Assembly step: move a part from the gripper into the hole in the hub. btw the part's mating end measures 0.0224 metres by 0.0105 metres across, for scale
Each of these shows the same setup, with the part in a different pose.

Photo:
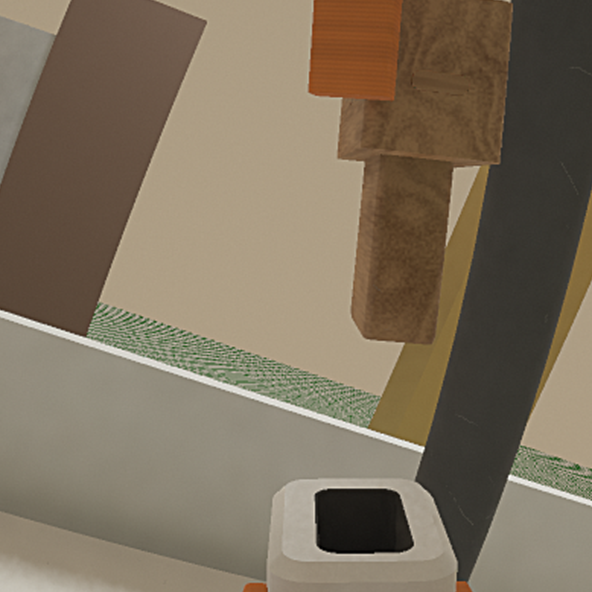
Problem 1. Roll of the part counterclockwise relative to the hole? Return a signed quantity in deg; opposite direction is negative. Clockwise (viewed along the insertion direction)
2
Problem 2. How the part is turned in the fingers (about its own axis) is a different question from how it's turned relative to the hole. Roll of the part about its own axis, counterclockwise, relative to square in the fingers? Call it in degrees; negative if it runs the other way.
20
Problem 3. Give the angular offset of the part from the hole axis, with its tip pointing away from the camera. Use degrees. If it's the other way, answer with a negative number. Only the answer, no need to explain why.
-2
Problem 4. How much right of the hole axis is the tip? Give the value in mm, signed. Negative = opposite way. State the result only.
3.7
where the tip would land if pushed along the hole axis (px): [384, 508]
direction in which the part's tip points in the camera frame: [-0.09, 0.97, 0.23]

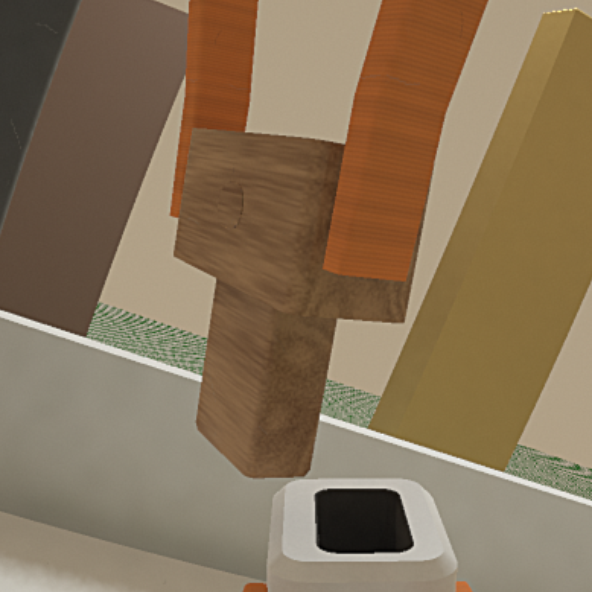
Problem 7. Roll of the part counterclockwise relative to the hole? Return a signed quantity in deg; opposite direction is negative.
27
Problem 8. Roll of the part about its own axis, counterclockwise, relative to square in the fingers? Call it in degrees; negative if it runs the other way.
-3
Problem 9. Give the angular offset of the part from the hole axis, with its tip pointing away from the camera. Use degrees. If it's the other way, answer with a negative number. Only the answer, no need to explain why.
0
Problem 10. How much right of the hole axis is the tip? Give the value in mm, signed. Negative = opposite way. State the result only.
-17.5
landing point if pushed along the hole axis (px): [250, 517]
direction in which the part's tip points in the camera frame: [-0.17, 0.95, 0.25]

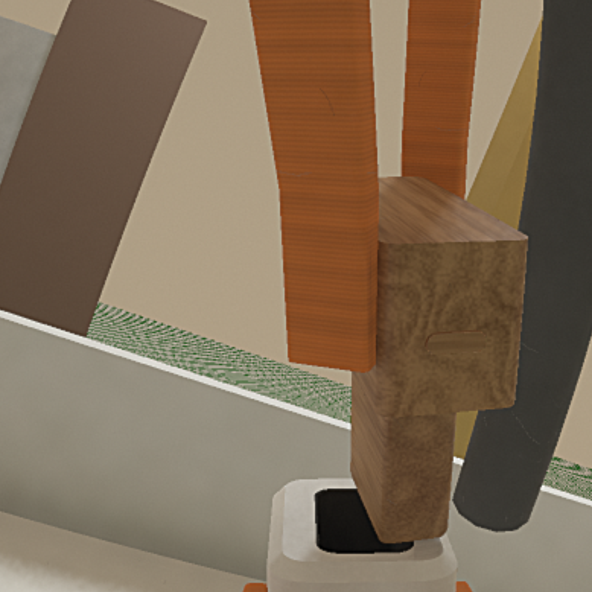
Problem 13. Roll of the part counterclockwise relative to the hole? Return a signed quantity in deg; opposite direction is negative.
9
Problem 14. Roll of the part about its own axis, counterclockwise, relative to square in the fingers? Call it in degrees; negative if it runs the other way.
31
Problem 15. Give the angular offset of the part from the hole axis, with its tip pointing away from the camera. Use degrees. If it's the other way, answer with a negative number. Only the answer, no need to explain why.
9
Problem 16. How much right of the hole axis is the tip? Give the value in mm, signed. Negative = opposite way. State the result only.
5.4
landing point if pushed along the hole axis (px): [395, 518]
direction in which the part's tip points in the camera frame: [0.01, 0.92, 0.40]

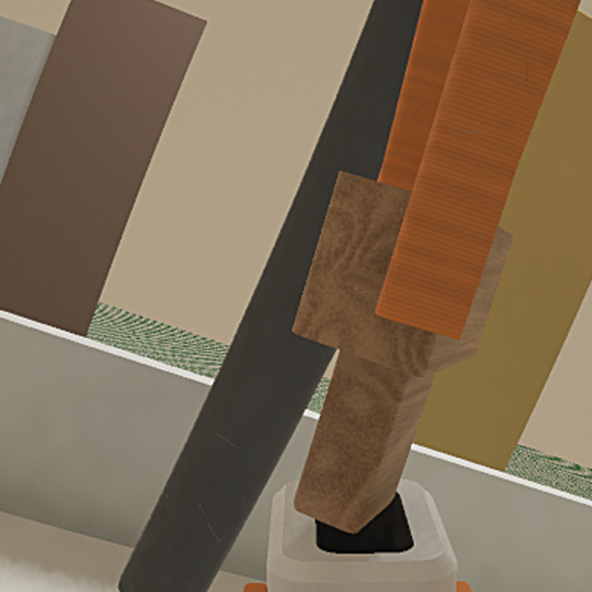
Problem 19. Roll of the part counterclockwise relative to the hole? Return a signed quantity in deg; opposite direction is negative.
-22
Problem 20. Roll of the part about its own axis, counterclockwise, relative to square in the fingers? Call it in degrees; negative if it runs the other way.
-22
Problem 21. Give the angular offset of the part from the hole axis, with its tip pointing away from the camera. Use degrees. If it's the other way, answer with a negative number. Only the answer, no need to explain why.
-3
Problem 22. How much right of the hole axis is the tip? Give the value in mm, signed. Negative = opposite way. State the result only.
-2.6
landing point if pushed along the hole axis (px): [344, 523]
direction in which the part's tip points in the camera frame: [-0.28, 0.94, 0.21]

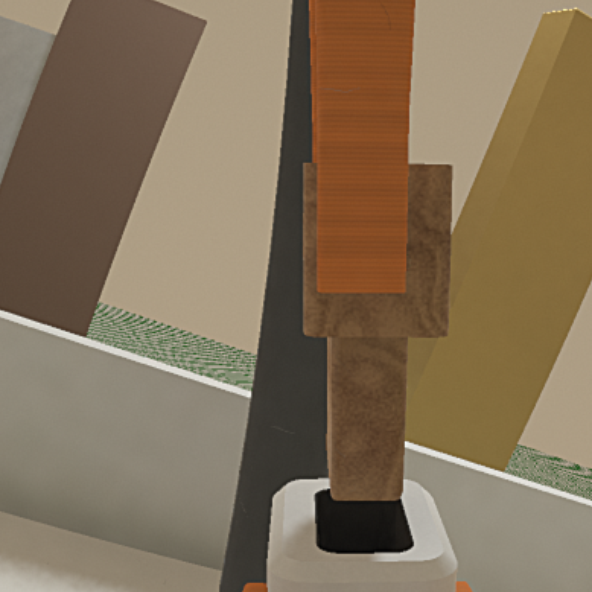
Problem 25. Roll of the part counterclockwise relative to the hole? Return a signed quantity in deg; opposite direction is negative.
0
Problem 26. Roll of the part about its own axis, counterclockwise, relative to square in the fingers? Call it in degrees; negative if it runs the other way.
0
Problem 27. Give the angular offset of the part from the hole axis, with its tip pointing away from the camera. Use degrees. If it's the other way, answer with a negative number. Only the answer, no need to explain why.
0
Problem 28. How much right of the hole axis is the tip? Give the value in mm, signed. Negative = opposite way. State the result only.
0.0
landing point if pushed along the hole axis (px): [361, 518]
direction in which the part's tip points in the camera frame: [0.00, 0.97, 0.25]

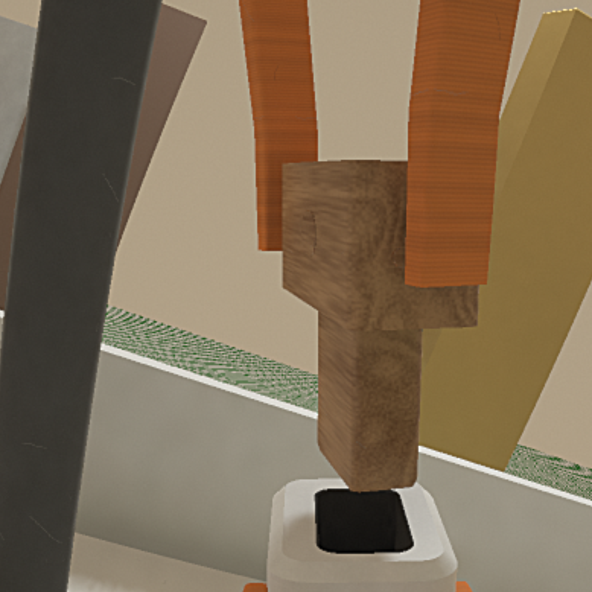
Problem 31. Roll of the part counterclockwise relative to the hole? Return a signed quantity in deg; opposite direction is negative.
13
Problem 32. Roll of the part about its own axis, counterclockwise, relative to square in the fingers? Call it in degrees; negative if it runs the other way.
-11
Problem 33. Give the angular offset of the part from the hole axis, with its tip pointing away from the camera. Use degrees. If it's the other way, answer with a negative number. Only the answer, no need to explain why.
0
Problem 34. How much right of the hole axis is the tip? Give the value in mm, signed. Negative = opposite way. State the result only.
0.3
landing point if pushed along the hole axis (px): [363, 510]
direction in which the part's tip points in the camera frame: [0.00, 0.97, 0.25]

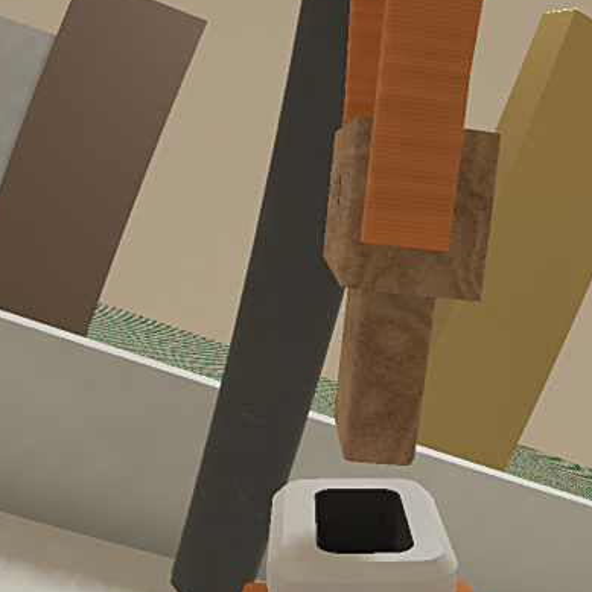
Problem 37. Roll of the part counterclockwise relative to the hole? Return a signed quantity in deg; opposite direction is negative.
2
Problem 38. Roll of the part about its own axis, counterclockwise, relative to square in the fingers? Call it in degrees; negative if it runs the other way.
0
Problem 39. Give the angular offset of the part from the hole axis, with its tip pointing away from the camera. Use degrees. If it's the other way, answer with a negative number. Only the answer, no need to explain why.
-1
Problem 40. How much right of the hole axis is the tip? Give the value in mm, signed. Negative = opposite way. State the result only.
1.2
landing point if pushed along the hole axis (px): [368, 514]
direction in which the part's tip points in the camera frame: [-0.10, 0.96, 0.25]

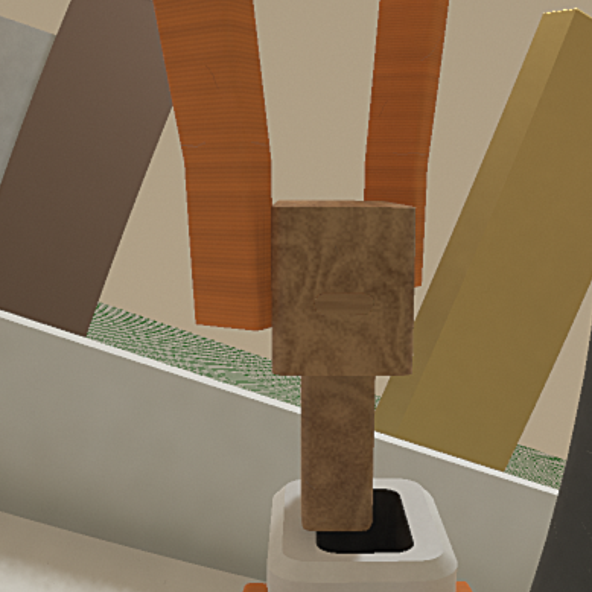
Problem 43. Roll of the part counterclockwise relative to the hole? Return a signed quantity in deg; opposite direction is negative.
0
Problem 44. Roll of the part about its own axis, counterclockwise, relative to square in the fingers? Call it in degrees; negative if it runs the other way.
31
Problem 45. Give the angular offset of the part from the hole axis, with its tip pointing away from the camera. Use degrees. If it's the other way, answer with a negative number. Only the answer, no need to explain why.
-1
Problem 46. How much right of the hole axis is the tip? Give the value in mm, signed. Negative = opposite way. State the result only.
-4.4
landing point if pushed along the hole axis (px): [333, 513]
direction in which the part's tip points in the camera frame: [0.00, 0.97, 0.24]
